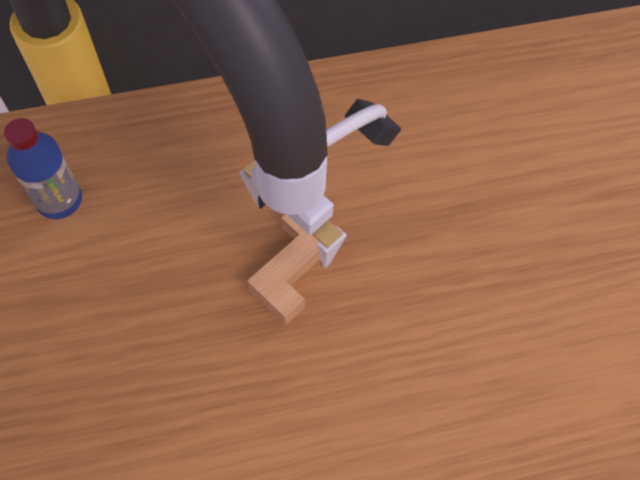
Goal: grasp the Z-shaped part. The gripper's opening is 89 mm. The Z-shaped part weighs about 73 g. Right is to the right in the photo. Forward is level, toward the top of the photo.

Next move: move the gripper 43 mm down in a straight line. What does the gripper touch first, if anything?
Nothing
